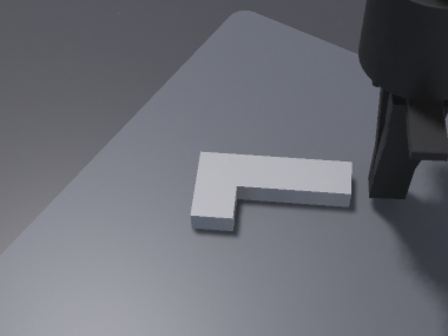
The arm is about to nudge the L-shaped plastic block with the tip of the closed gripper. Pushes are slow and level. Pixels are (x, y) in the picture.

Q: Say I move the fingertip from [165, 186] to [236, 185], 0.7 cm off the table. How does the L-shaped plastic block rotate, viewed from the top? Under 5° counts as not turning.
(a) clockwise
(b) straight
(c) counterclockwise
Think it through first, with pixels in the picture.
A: In the picture, it goes mostly right.
The center of mass is at [262, 184].
The push's line passes through the center of mass.
Pushing right, through the center of mass, slides it with almost no turn.
Answer: b
